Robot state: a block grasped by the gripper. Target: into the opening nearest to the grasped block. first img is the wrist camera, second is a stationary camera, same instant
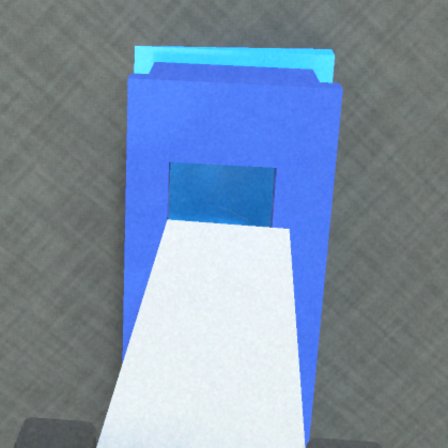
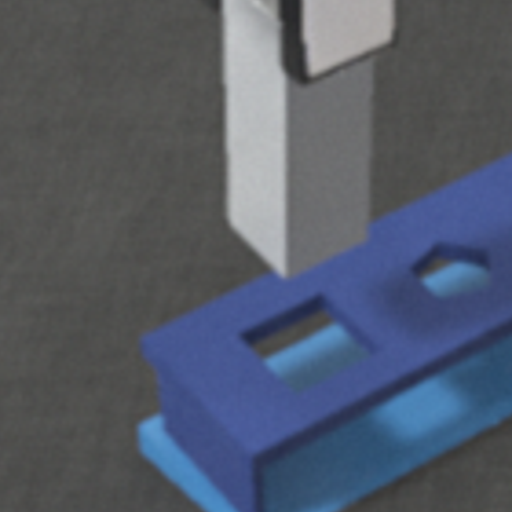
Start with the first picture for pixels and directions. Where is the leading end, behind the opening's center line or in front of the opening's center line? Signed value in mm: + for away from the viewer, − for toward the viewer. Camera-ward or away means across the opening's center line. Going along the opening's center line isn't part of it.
-1

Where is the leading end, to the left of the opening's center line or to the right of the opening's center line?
Right

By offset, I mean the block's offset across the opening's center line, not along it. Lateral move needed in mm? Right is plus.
-1 mm

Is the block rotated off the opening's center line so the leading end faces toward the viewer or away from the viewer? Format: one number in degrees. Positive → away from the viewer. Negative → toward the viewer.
-0.5

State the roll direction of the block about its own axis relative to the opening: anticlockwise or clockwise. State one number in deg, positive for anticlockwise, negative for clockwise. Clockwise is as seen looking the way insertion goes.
0.0

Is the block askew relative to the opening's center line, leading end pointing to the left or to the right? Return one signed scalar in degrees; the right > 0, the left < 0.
2.7

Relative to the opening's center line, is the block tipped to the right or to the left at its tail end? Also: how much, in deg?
Left, 2.7 degrees
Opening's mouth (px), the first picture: [219, 215]
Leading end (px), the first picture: [224, 278]
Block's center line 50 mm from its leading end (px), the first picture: [207, 437]
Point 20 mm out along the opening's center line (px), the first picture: [219, 247]
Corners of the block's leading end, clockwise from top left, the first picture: [167, 219], [289, 228], [280, 336], [163, 326]
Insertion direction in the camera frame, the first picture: [0.06, -0.27, 0.96]
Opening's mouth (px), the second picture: [309, 342]
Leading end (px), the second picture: [298, 232]
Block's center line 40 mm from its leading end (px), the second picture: [298, 108]
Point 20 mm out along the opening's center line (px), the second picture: [307, 285]
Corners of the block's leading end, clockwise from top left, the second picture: [229, 223], [310, 185], [367, 240], [285, 280]
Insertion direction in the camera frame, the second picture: [0.03, 0.77, 0.64]
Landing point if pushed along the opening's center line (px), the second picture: [303, 340]
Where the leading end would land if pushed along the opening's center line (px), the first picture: [225, 211]

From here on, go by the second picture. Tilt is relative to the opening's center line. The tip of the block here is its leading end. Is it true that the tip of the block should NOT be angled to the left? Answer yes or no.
yes

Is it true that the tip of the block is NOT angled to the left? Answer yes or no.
no
